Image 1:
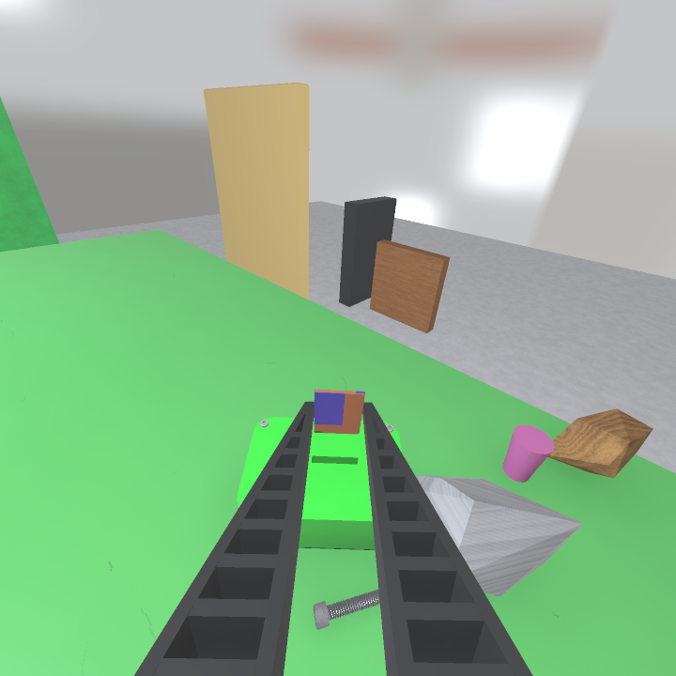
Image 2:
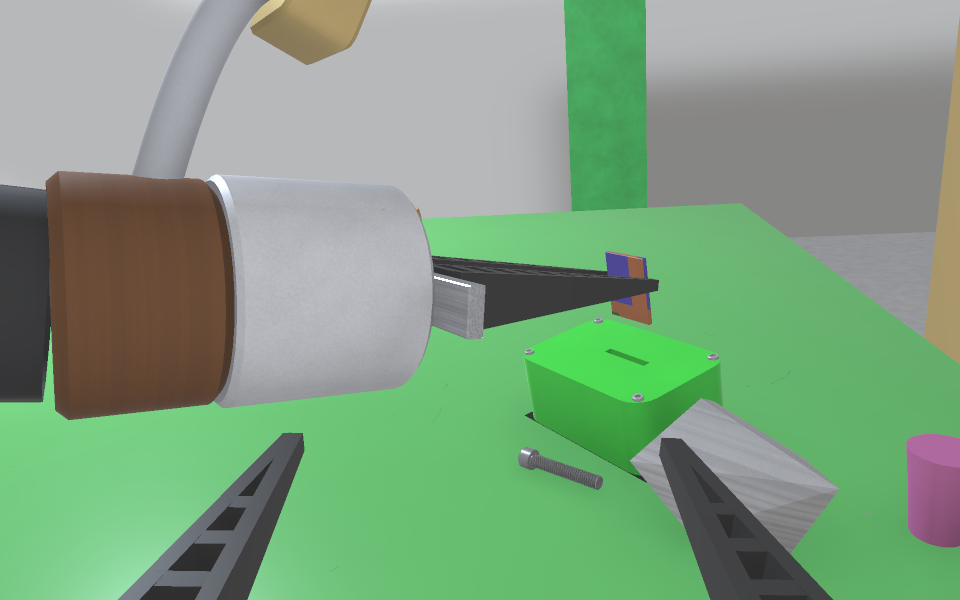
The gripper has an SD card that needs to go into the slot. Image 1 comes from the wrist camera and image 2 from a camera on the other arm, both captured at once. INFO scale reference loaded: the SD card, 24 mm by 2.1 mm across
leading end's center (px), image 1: (336, 432)
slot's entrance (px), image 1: (335, 460)
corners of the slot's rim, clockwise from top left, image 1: (312, 455), (358, 457), (358, 464), (311, 462)
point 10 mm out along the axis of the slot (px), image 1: (336, 449)
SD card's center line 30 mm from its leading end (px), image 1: (339, 394)
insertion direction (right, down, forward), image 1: [-0.05, 0.78, 0.62]
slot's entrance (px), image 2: (626, 356)
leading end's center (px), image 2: (631, 318)
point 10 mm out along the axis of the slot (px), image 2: (624, 337)
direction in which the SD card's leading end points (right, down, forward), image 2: [0.17, 0.93, 0.33]
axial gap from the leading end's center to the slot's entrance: 17.6 mm
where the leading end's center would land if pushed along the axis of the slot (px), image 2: (635, 352)
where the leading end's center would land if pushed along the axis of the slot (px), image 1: (335, 450)
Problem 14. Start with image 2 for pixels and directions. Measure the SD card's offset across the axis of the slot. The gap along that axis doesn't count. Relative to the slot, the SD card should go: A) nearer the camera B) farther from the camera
A
